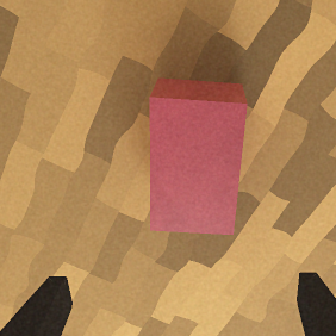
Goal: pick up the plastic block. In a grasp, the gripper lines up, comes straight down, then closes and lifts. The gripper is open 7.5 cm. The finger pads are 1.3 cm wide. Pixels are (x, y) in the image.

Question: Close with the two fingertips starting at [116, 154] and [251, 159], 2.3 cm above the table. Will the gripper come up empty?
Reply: No
